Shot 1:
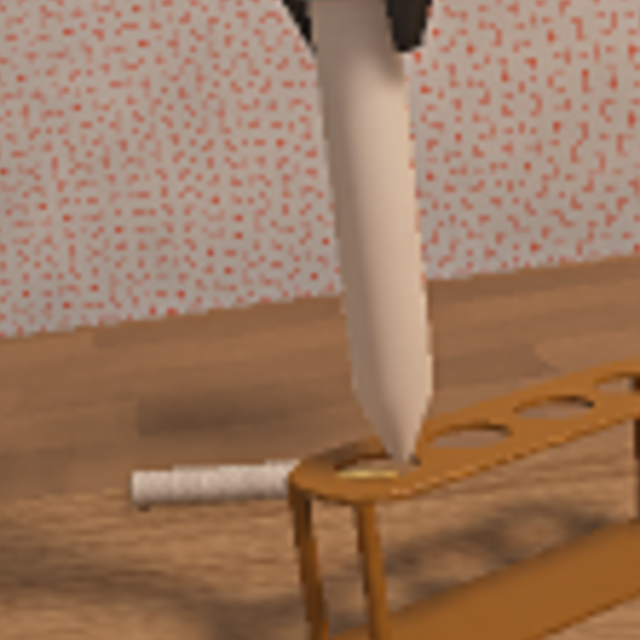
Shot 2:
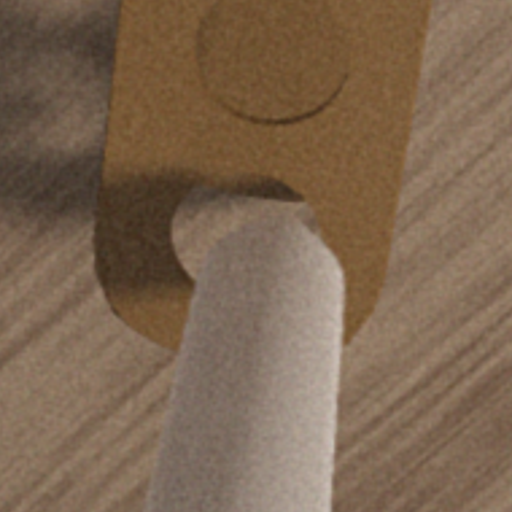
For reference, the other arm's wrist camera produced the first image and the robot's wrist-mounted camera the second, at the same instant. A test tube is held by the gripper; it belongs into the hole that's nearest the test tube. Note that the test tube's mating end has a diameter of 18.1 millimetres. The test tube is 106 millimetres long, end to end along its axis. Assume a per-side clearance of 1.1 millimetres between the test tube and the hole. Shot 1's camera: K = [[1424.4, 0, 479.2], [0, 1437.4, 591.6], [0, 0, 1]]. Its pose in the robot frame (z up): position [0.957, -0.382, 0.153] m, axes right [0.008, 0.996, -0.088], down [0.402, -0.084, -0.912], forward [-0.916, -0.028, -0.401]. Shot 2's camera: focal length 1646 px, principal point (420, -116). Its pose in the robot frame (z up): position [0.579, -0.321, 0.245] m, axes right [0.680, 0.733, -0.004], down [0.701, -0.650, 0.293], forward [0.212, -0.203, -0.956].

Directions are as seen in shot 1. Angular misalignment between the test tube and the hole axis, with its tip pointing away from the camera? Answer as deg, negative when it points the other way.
0.6

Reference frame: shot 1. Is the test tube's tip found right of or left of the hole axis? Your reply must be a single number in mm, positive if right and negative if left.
5.8

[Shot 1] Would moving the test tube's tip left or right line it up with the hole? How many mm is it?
Left, 5.8 mm

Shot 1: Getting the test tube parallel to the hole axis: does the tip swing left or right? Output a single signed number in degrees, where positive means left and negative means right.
-0.5

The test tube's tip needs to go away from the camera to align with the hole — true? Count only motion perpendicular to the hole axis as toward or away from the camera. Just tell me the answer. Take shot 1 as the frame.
Yes

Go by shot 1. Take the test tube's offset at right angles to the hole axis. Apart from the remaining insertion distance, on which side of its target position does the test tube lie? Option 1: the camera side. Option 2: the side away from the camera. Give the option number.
1

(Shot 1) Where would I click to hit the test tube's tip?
(401, 458)

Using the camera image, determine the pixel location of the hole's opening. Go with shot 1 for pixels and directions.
(376, 466)

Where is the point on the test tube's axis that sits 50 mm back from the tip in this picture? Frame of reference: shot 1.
(377, 237)

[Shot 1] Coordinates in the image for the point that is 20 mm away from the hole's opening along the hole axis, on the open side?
(366, 381)

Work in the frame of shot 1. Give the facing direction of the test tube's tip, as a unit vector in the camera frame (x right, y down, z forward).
[0.08, 0.91, 0.41]

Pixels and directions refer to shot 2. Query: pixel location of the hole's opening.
(245, 241)

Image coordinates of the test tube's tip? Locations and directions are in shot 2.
(280, 223)

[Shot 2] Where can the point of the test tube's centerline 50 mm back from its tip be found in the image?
(244, 462)

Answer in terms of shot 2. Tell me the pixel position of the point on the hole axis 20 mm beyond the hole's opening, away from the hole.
(228, 323)

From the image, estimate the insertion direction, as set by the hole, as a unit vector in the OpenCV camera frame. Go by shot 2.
[0.00, -0.29, 0.96]

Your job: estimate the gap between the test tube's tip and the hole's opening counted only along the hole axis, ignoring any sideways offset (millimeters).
1.6 mm

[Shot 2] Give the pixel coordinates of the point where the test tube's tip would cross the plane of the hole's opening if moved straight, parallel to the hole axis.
(281, 218)

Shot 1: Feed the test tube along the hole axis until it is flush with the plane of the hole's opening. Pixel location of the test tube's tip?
(402, 464)

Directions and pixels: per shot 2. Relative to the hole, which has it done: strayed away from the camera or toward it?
toward

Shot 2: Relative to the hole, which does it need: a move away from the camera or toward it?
away
